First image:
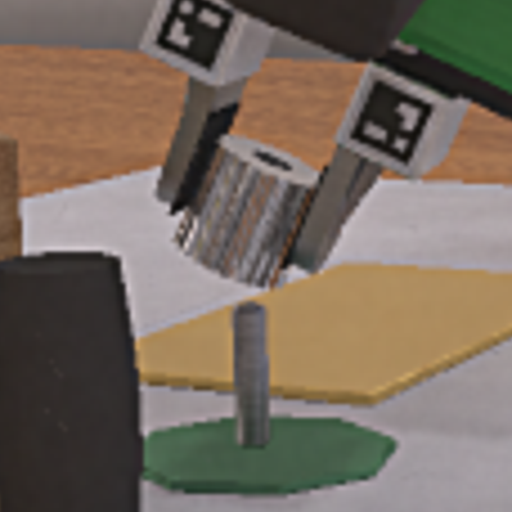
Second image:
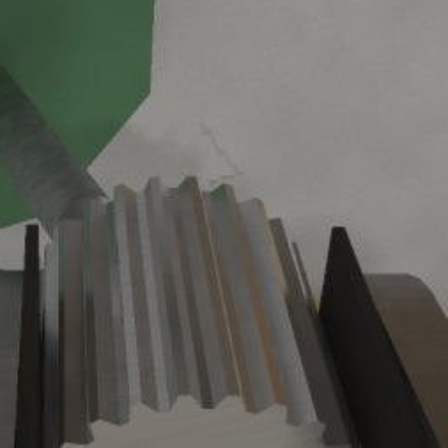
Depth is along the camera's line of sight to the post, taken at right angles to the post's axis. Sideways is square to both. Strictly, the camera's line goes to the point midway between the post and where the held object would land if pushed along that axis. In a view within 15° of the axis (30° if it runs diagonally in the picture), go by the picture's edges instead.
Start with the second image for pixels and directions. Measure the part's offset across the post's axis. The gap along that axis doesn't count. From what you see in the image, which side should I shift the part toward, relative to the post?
The left
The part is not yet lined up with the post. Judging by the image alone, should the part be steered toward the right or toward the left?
Toward the left
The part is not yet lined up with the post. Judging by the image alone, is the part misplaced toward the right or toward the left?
Toward the right
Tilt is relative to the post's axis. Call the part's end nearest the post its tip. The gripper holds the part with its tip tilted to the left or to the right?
The tip is tilted to the right.
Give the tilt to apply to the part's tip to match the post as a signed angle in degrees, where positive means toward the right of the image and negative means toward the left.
-22°
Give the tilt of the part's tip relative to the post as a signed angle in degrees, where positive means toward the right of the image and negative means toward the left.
+22°
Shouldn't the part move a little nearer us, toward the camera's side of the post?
Yes
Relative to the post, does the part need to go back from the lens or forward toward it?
Forward toward the lens, 2.3 mm.
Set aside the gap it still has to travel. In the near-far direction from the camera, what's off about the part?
It's too far from the camera.
